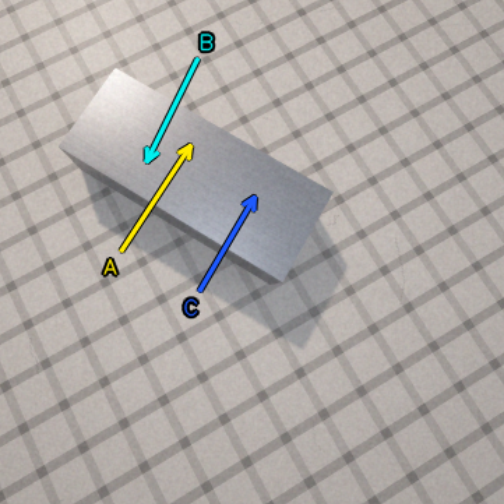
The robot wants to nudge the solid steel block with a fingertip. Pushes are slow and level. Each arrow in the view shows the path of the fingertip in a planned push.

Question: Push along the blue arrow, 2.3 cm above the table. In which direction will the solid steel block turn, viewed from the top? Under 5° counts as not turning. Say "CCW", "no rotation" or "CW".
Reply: CCW
